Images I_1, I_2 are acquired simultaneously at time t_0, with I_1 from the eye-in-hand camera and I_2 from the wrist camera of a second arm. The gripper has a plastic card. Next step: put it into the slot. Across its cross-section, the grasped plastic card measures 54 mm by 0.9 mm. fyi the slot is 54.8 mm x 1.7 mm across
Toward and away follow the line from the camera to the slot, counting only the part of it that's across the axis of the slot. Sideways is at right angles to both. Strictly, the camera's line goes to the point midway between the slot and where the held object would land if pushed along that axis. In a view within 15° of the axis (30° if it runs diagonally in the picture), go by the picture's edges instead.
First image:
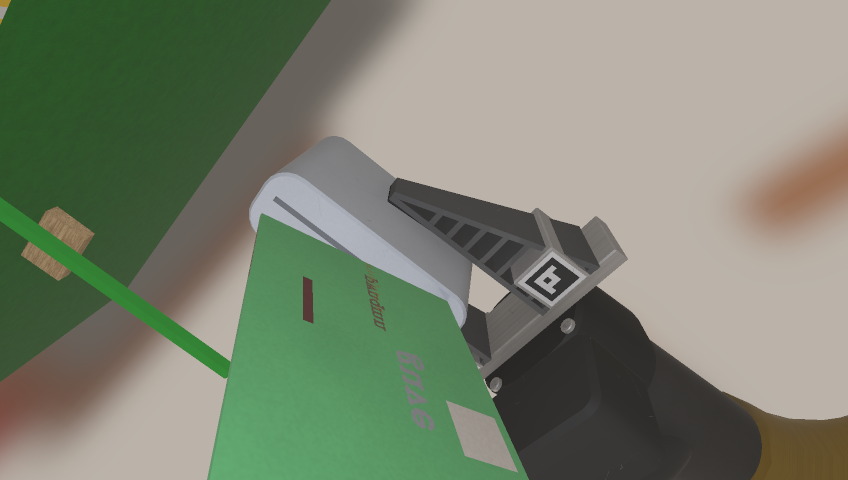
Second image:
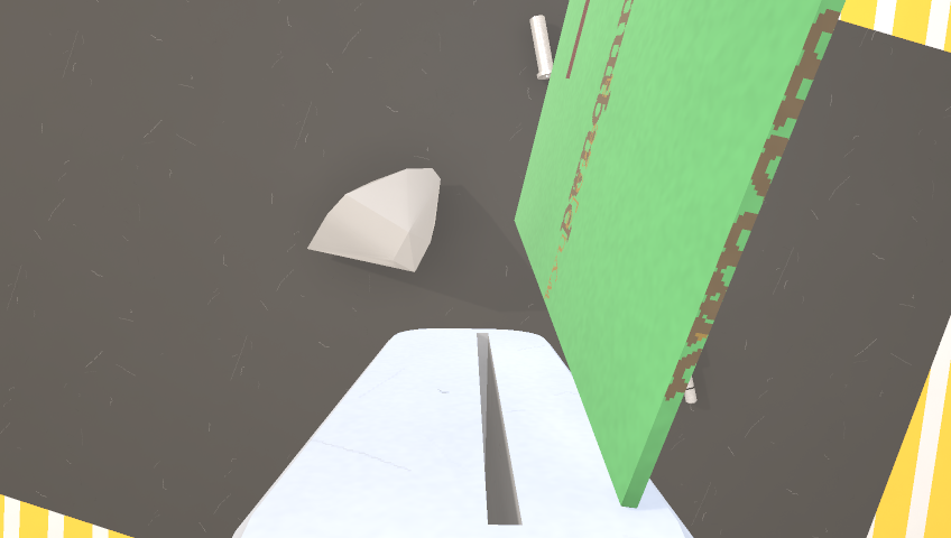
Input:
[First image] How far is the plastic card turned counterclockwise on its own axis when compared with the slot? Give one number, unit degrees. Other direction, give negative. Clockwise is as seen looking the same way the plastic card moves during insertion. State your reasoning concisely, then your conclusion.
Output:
Across its leading end, its midline runs from (266, 216) to (442, 300)
Matched to the slot, that would run from (270, 211) to (438, 304)
So it's rolled about 4° counterclockwise
=> 4
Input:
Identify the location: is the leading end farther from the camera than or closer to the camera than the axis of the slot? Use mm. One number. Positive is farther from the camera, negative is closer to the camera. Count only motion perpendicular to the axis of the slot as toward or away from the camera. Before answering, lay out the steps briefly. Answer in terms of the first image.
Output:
The first image: leading end at (362, 262), slot at (357, 260)
The second image: leading end at (546, 298), slot at (488, 380)
Let g be the gap along the axis, d the offset away from the first image's camera, and s the offset to the right in the first image
s ≈ 1.1 mm
In the first image it looks -0.2 mm out along the axis: 0.53 g + 0.85 d - 0.01 s = -0.2
In the second image it looks 8.1 mm out along the axis: 0.97 g - 0.05 d - 0.25 s = 8.1
Solving: g = 8.4 mm, d = -5.4 mm
=> -5.4
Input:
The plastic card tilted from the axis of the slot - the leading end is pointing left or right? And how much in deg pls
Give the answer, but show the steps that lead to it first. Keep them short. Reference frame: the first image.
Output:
Leading end at (362, 262)
50 mm back along its center line: (393, 411)
If it were straight, that would be at (282, 407)
The difference has a component of 99.0 px right
At about 6.17 px/mm, that's 99.0 / 6.17 = 16.0 mm
Its tail end leans asin(16.0 / 50) = 19° that way, so its leading end points left
=> 19° left
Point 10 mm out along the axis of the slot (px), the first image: (347, 279)
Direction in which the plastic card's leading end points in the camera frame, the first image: [-0.21, -0.45, 0.87]
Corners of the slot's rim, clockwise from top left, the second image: (476, 333), (488, 333), (521, 518), (487, 518)
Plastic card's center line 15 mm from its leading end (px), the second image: (589, 147)
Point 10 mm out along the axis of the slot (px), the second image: (490, 280)
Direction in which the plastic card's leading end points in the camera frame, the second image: [-0.21, 0.91, 0.34]
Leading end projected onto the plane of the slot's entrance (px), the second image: (544, 381)
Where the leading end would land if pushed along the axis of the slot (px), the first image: (370, 247)
